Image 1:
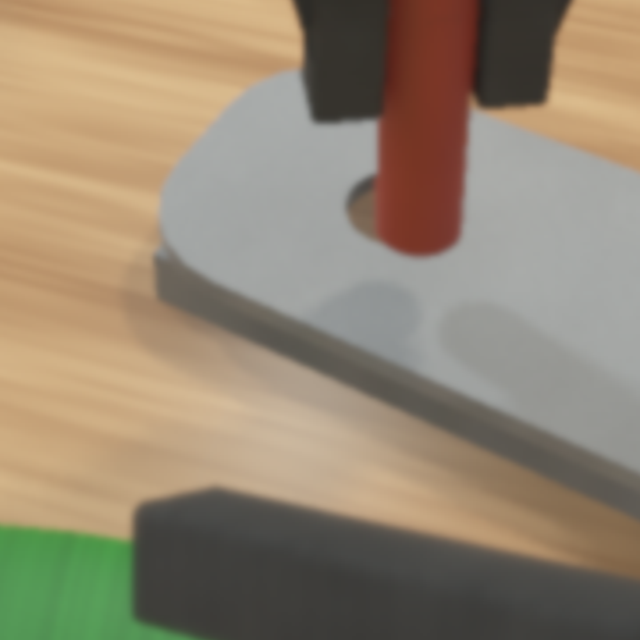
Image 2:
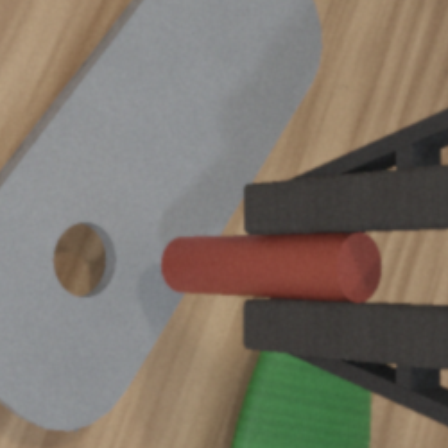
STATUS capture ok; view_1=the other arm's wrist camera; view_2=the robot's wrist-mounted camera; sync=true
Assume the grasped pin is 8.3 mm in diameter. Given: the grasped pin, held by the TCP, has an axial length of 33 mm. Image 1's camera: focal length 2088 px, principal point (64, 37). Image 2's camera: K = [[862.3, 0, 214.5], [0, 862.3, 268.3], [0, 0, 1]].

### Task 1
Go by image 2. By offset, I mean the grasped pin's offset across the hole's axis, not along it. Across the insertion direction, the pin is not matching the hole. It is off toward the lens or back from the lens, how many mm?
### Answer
Back from the lens, 11.1 mm.
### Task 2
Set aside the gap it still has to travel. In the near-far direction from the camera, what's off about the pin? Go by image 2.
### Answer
It's too far from the camera.
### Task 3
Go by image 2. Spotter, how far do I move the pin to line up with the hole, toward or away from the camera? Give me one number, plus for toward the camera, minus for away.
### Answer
+11.1 mm
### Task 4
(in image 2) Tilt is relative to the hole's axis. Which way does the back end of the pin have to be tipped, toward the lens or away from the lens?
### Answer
Away from the lens
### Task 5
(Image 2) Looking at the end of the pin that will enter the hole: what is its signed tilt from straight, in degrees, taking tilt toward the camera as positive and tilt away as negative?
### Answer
-2°
